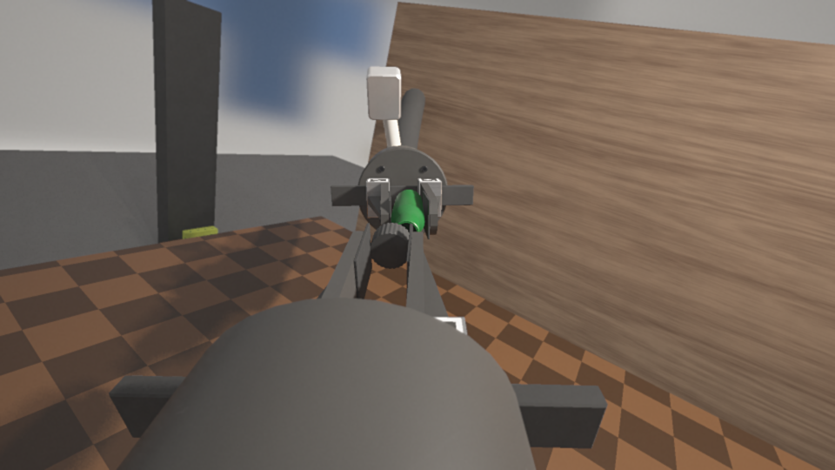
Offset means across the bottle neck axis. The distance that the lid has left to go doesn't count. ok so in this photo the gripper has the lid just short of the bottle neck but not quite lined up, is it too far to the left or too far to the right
too far to the left

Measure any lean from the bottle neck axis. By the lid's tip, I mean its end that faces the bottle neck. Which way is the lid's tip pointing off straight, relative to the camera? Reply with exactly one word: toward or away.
toward
